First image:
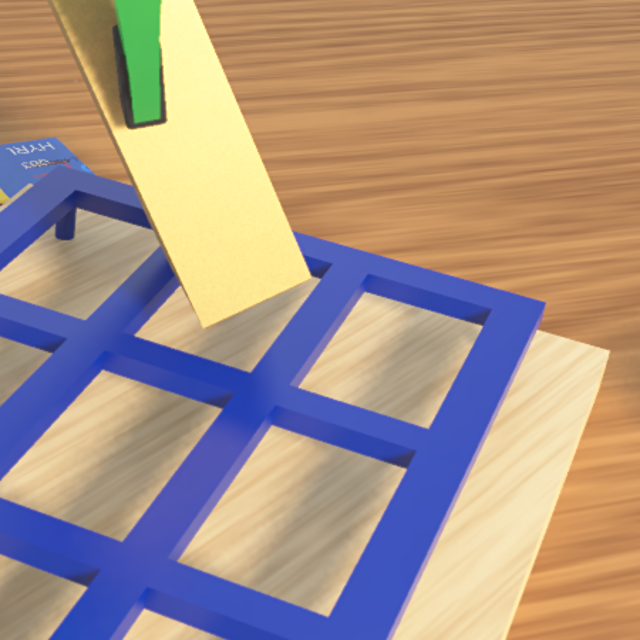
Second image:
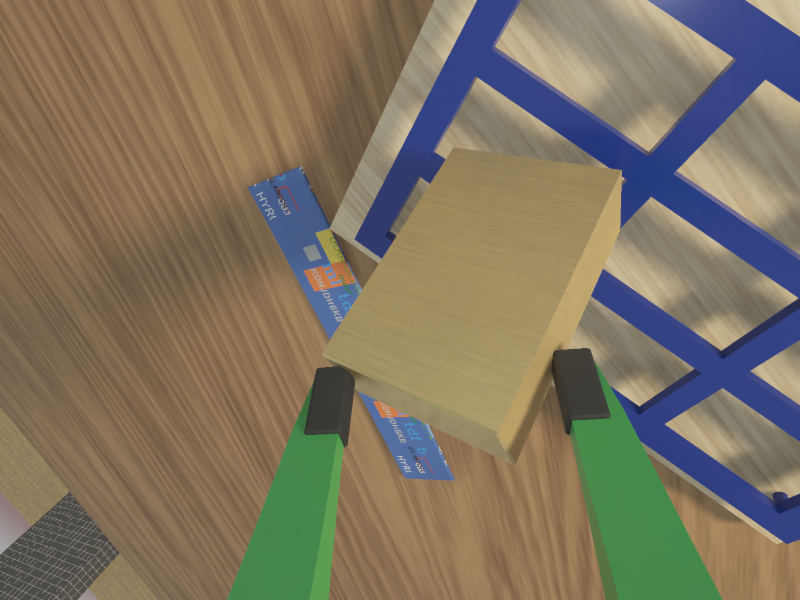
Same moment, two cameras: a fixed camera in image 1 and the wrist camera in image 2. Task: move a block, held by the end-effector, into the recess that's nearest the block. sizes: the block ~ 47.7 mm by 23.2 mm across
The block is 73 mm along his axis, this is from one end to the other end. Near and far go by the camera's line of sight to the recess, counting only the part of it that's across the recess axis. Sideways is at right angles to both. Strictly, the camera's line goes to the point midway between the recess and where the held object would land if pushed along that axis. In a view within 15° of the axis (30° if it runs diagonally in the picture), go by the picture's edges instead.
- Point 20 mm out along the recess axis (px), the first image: (244, 213)
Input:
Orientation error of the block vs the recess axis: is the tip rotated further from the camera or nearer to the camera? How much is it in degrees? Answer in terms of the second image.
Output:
Nearer, 30.0°
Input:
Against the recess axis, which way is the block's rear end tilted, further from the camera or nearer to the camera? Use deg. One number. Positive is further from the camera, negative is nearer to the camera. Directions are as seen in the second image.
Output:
+30.0
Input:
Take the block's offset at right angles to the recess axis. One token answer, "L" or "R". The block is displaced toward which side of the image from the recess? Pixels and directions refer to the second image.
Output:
R
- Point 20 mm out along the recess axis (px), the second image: (507, 190)
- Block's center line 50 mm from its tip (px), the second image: (458, 329)
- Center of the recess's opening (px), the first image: (232, 296)
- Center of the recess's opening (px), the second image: (522, 167)
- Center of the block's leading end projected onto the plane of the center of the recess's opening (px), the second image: (542, 175)
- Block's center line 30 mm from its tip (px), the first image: (177, 142)
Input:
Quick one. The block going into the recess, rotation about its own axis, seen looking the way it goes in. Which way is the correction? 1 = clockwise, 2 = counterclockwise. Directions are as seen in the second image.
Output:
1
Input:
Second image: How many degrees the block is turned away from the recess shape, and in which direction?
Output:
34.3° counterclockwise
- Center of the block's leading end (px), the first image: (234, 268)
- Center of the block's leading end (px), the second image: (535, 186)
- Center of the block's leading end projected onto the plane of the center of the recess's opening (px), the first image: (228, 310)
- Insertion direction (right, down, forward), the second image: [0.39, -0.52, 0.76]
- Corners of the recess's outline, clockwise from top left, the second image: (475, 76), (627, 180), (564, 249), (430, 156)
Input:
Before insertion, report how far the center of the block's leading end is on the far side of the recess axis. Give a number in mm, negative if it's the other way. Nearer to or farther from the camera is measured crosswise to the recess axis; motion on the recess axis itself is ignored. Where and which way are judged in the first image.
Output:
-6
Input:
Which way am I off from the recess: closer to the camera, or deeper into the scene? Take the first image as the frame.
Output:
Closer to the camera.
